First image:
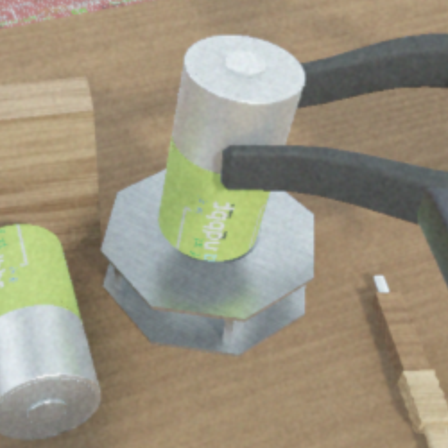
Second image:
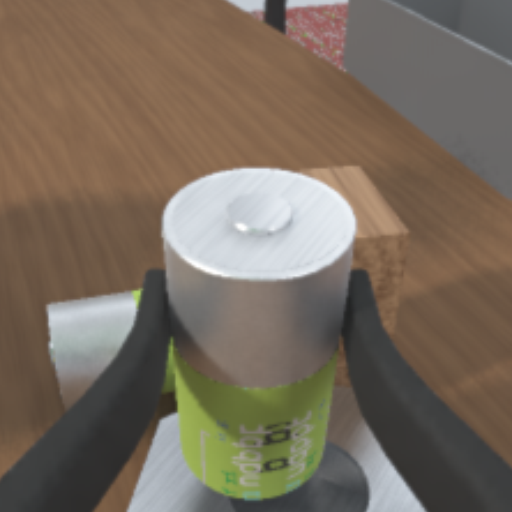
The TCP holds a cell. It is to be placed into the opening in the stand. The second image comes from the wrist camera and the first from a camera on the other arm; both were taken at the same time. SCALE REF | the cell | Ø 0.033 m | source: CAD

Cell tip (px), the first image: (207, 224)
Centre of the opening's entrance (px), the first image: (213, 228)
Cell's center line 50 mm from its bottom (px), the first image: (236, 99)
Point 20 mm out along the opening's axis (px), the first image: (217, 186)
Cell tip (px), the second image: (252, 437)
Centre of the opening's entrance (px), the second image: (298, 486)
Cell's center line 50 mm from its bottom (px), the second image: (257, 267)
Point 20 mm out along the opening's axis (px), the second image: (303, 426)
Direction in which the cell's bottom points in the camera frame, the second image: [-0.01, 0.74, 0.67]
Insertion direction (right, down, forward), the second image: [0.00, 0.81, 0.59]
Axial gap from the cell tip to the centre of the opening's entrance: 13 mm
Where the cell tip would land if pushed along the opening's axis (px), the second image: (251, 475)
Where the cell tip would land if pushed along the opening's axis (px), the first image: (205, 251)

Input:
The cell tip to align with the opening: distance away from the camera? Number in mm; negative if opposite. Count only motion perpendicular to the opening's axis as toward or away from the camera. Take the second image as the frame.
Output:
-3

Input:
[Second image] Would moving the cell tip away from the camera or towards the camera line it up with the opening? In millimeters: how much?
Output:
Towards, 3 mm

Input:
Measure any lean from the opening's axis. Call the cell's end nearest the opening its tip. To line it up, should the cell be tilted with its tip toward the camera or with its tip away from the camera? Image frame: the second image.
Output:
Tilt it 6.0° with its tip toward the camera.

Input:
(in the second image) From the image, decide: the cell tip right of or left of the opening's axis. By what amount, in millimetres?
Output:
Left, 11 mm

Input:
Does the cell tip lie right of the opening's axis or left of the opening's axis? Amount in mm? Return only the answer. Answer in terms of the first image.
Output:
Left, 2 mm

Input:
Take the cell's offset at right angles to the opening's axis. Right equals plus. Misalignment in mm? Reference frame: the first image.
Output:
-2 mm

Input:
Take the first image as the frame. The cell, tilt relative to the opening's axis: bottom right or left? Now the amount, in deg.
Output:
Left, 6.0 degrees

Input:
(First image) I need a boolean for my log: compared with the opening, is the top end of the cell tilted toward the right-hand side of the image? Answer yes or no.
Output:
yes
